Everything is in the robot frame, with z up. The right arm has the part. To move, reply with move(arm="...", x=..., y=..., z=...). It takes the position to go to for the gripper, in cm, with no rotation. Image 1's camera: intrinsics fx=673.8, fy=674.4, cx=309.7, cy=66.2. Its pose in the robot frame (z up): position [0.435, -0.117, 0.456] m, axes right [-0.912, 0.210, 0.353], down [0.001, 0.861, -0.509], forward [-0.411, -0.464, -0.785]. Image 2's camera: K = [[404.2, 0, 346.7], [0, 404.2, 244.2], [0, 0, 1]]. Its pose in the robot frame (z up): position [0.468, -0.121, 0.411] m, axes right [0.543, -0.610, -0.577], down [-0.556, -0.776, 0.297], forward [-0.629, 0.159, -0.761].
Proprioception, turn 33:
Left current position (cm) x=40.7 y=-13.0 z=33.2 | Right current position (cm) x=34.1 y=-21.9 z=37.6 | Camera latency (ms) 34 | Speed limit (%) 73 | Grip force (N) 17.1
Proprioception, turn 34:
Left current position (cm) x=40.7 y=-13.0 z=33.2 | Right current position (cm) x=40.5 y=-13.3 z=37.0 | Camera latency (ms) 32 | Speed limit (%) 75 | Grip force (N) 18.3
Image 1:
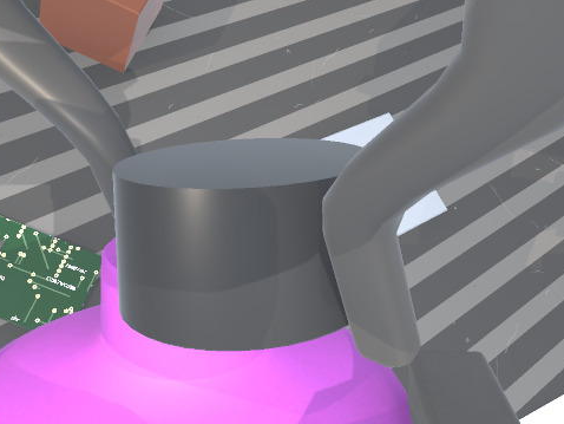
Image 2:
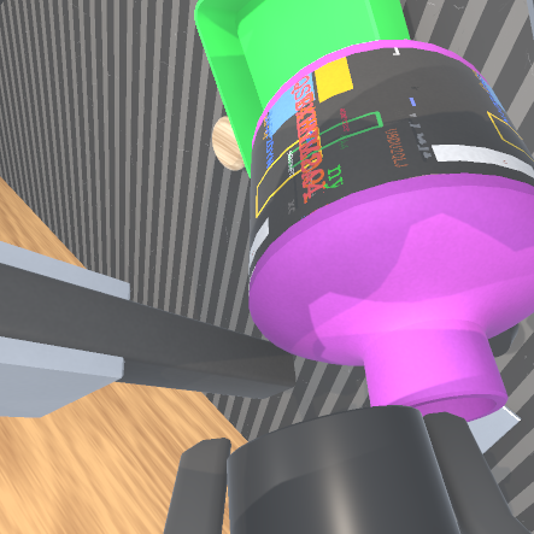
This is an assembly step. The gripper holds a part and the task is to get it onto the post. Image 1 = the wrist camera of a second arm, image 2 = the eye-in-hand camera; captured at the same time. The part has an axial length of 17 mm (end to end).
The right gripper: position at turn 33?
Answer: x=34.1 y=-21.9 z=37.6
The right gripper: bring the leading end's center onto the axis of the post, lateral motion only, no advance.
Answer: move(arm="right", x=40.6, y=-14.9, z=34.9)
